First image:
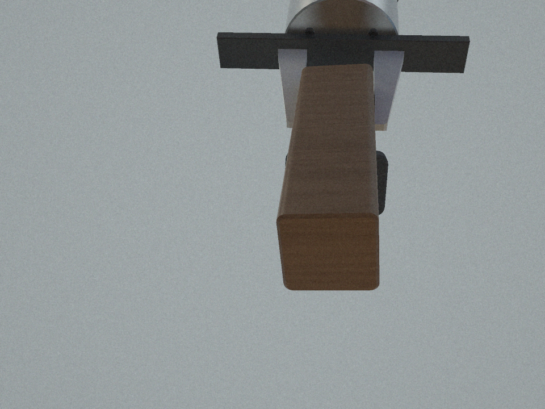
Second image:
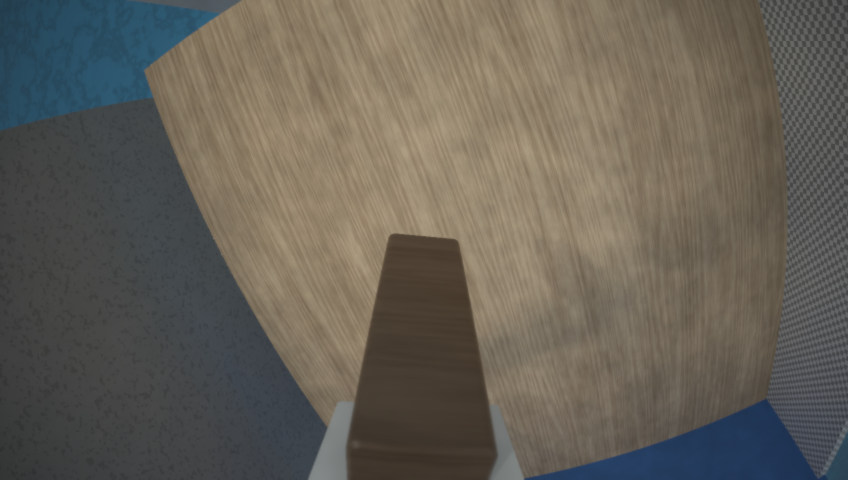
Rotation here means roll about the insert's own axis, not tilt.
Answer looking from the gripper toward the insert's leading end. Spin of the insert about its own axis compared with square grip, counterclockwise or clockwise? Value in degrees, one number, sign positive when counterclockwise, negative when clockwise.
-4
